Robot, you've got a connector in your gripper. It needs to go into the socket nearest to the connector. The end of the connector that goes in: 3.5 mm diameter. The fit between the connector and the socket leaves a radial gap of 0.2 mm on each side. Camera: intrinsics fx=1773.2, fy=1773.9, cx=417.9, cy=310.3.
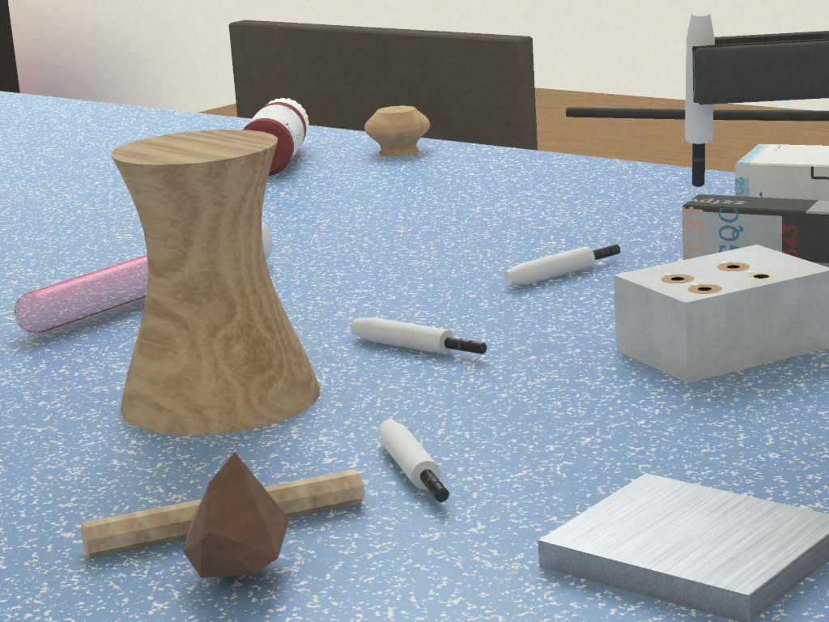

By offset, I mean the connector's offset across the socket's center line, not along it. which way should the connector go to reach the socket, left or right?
right

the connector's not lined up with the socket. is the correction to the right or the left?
to the right

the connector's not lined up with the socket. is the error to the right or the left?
to the left

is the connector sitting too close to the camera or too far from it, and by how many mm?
too close to the camera, 2.4 mm

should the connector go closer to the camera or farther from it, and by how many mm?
farther from the camera, 2.4 mm

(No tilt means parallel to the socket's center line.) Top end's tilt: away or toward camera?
toward

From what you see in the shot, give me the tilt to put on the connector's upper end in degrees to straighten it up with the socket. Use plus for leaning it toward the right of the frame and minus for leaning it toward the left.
-2°
